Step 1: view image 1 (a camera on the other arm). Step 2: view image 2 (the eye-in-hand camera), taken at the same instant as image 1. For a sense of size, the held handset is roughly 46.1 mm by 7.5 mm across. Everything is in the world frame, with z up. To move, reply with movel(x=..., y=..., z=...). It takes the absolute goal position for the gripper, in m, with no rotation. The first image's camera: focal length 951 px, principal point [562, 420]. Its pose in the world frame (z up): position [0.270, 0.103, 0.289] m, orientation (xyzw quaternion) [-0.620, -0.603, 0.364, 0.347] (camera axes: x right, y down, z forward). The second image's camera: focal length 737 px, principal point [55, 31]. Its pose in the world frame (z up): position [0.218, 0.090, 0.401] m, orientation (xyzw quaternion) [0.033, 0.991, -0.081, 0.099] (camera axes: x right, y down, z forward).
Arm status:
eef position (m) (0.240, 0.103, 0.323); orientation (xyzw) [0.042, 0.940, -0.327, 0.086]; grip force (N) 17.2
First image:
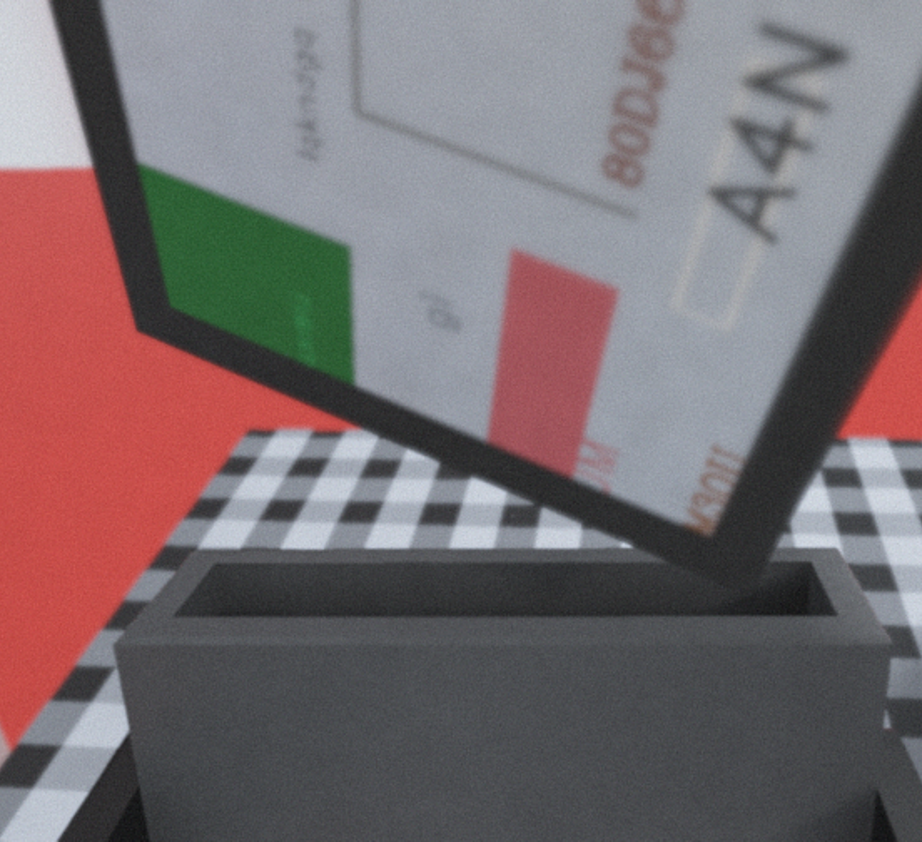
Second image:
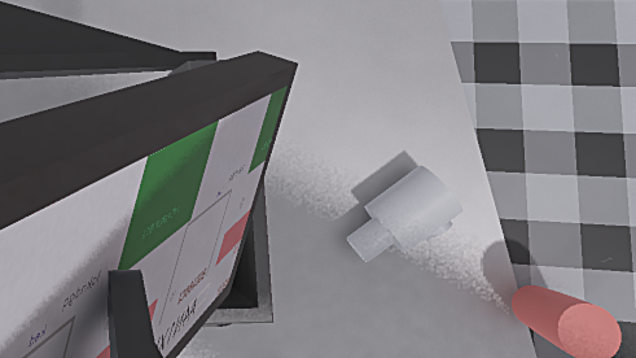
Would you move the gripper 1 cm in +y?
movel(x=0.240, y=0.113, z=0.323)
